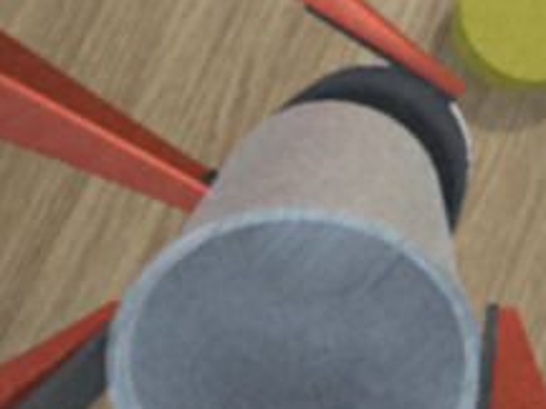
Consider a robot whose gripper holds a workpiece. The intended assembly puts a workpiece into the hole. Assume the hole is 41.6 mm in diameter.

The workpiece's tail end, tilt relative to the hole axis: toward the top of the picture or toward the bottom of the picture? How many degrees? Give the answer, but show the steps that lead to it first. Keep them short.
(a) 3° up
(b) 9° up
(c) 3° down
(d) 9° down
Leading end at (332, 203)
50 mm back along its center line: (303, 353)
If it were straight, that would be at (262, 303)
The difference has a component of 52.2 px toward the bottom of the picture
At about 6.97 px/mm, that's 52.2 / 6.97 = 7.5 mm
Its tail end leans asin(7.5 / 50) = 9° that way, so its leading end points toward the top of the picture
Final answer: d
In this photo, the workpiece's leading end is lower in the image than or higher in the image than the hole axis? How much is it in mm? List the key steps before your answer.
Leading end at (332, 203), hole at (355, 187)
Gap along the axis ≈ 26.2 mm
Pushed straight in, it lands at (356, 170)
Its miss has a component of 17.2 px toward the top of the picture
Scale that way ≈ 4.68 px/mm
Offset = 17.2 / 4.68 = 3.7 mm
Final answer: higher, 3.7 mm
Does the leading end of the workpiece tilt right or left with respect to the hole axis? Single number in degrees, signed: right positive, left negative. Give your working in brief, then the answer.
Leading end at (332, 203)
50 mm back along its center line: (303, 353)
If it were straight, that would be at (262, 303)
The difference has a component of 37.2 px right
At about 7.38 px/mm, that's 37.2 / 7.38 = 5.0 mm
Its tail end leans asin(5.0 / 50) = 6° that way, so its leading end points left
Final answer: -6
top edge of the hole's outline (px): (352, 88)
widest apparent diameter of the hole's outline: 201 px
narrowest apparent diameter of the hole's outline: 190 px
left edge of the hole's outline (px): (256, 186)
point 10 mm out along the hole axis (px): (347, 200)
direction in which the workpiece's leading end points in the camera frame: [-0.08, -0.35, 0.93]
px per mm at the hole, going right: 4.8
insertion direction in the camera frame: [0.02, -0.21, 0.98]
